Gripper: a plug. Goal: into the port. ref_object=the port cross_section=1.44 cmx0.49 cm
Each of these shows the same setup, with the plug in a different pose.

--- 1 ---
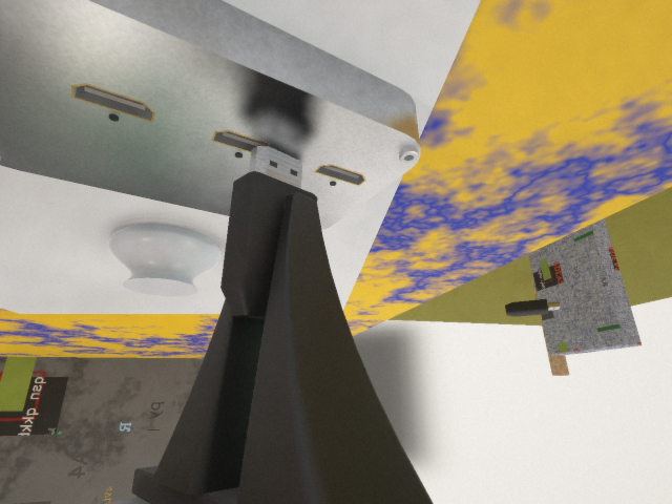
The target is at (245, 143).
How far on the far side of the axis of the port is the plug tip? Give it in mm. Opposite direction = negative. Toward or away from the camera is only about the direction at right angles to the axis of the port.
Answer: +3
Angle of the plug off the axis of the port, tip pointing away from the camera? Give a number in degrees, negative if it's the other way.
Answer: -7
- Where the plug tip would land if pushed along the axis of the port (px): (280, 154)

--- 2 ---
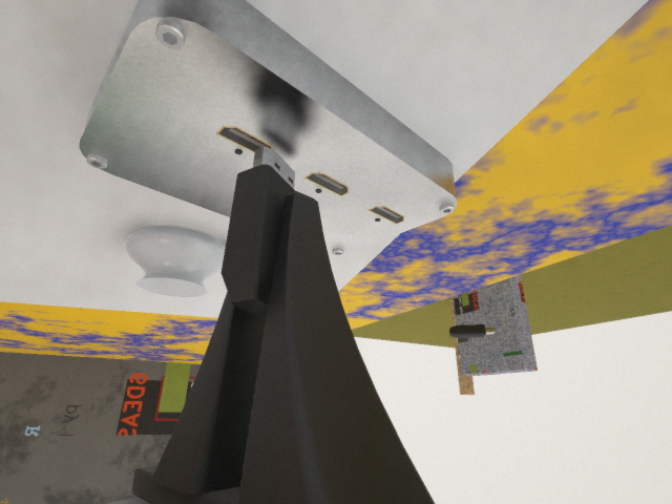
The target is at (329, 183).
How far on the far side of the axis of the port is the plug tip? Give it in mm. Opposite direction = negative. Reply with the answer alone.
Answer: -13
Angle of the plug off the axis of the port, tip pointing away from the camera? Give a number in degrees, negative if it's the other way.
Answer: +6
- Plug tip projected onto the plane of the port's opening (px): (279, 153)

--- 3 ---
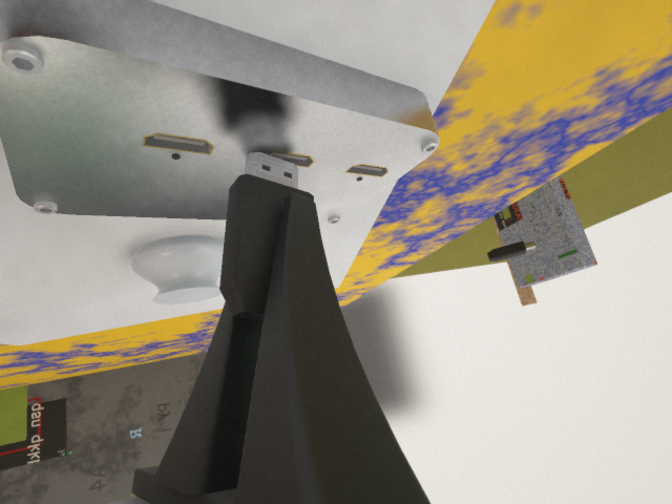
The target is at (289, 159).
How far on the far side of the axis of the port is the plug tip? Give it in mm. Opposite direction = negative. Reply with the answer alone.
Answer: -3
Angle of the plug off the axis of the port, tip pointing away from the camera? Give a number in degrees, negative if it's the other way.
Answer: +4
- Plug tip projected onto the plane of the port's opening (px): (273, 156)

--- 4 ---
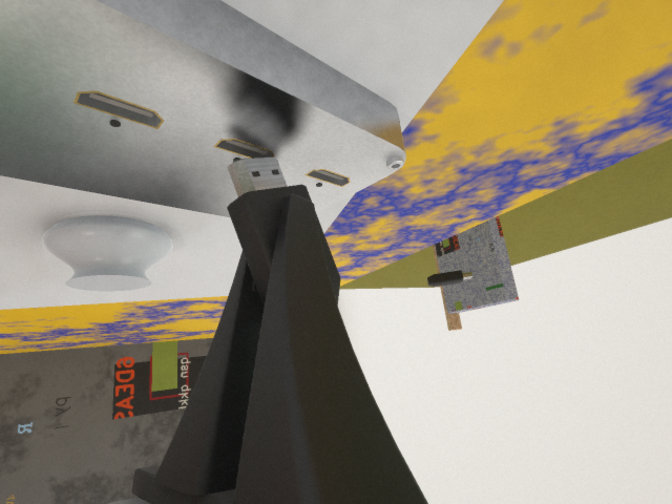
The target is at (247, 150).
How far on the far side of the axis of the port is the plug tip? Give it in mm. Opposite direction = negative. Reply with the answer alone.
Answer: +1
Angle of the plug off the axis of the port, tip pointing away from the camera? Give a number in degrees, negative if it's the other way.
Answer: -11
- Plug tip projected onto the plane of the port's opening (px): (254, 152)

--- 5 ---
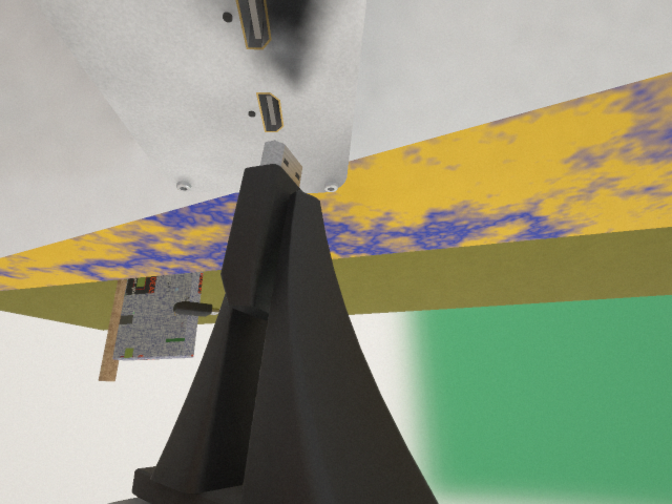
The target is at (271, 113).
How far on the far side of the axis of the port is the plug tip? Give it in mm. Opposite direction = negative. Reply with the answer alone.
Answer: -1
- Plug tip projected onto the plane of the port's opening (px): (288, 112)

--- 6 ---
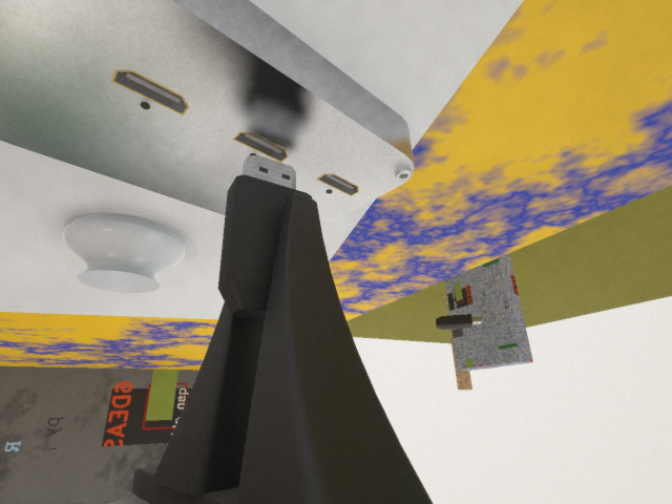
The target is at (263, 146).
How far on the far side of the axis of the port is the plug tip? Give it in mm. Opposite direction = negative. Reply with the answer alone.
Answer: +2
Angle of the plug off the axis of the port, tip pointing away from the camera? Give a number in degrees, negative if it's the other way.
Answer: +2
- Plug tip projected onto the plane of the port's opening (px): (272, 152)

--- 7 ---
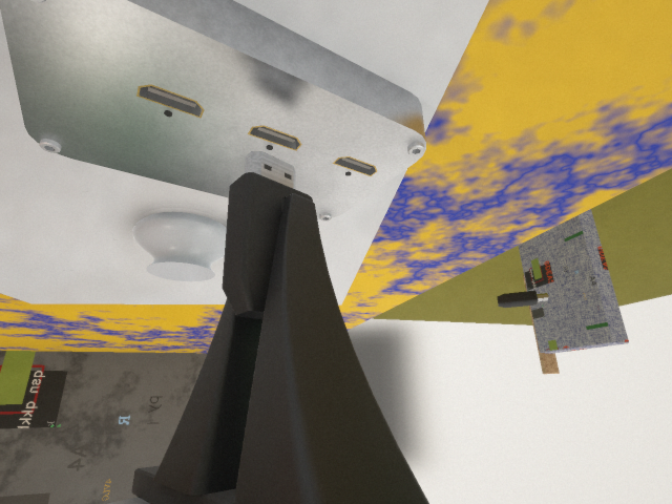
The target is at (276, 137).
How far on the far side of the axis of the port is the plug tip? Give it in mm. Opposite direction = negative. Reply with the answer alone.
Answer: -5
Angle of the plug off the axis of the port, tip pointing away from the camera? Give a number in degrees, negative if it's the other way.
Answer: +1
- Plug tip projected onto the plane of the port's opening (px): (275, 126)

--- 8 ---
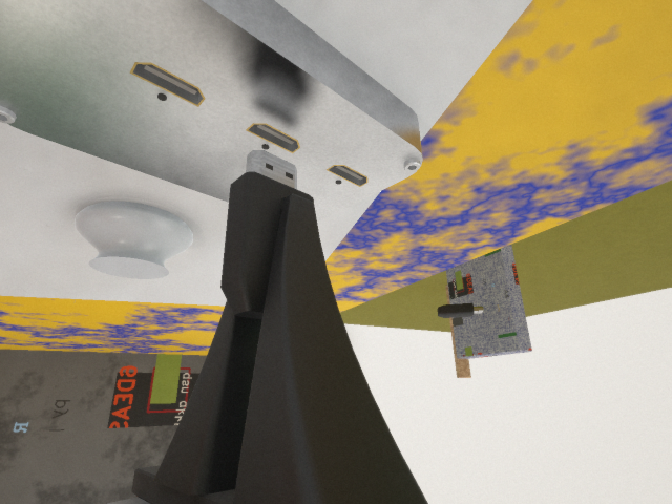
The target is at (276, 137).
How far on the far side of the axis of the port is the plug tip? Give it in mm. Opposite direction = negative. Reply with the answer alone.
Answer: 0
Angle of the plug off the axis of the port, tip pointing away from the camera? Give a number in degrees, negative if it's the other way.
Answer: 0
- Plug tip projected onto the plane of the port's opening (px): (276, 137)
